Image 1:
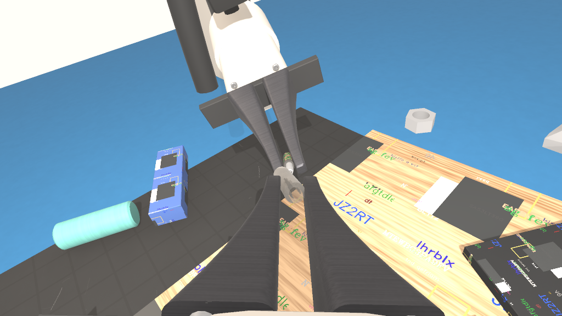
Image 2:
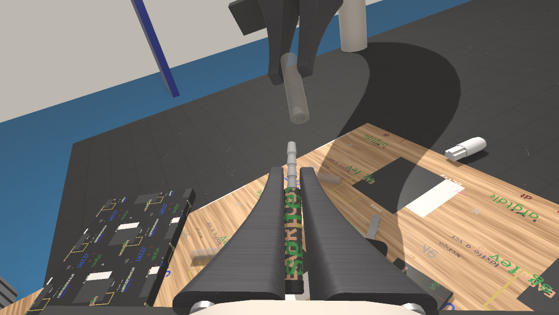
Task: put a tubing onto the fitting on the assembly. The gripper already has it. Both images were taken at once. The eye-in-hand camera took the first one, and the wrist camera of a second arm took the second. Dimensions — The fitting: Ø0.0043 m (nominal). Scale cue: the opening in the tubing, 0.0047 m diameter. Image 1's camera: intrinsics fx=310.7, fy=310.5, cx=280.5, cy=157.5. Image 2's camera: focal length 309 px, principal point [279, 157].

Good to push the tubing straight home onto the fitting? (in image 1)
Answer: Not yet. Swing the tubing's rear end 8° left, pivoting on its leading end. Move the tubing 4.6 mm right and 0.8 mm down in the image. Then slide it straight on.
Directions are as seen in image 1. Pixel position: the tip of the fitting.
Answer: [290, 172]
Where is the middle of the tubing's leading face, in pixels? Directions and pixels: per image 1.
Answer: [281, 174]
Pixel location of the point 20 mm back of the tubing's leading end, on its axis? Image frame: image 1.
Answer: [287, 183]
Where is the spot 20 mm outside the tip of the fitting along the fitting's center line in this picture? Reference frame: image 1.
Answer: [290, 179]
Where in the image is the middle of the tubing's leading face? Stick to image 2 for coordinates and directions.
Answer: [300, 118]
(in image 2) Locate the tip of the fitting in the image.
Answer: [291, 143]
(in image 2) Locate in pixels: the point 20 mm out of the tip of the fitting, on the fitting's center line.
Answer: [291, 106]
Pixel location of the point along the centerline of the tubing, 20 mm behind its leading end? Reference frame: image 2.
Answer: [293, 85]
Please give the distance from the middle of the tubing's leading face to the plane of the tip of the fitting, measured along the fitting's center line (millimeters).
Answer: 11.3
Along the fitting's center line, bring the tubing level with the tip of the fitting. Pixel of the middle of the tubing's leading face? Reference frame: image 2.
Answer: [300, 140]
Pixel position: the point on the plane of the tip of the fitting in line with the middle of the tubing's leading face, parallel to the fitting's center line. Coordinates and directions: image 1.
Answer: [281, 170]
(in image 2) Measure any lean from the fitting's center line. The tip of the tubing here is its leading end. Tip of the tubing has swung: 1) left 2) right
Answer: 2
